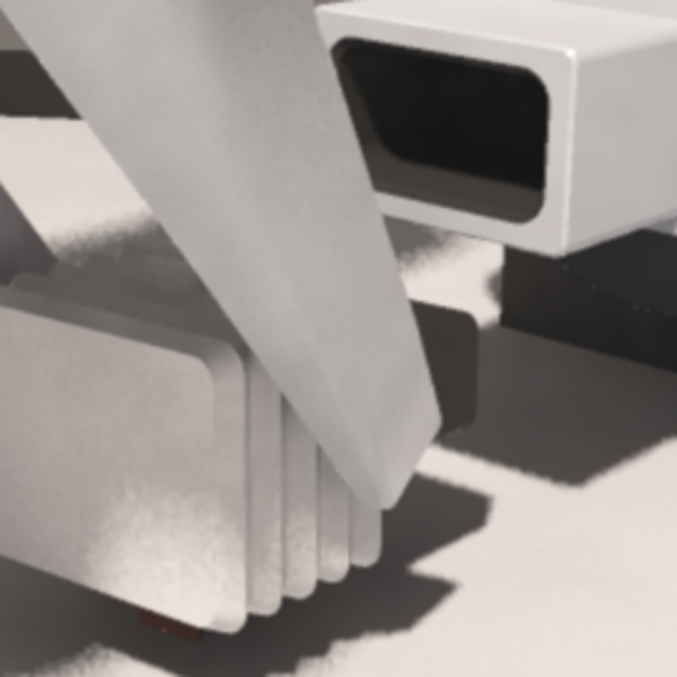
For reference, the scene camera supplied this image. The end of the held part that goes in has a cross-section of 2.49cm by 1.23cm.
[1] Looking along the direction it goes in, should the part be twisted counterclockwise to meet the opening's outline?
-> No.
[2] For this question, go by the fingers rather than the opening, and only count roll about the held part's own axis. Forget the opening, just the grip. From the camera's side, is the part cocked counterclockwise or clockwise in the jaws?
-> clockwise
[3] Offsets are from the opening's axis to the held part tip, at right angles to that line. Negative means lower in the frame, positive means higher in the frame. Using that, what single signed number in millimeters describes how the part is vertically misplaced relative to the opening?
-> -20.3 mm
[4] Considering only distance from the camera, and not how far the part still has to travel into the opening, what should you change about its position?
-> Move it closer to the camera
